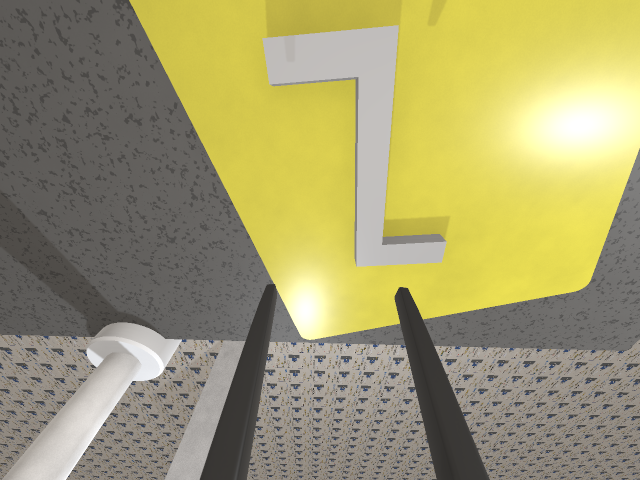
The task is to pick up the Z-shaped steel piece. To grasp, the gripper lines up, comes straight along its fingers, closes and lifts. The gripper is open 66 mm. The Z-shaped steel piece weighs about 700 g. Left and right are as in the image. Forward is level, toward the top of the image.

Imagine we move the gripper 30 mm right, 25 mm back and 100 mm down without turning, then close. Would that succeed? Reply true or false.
false
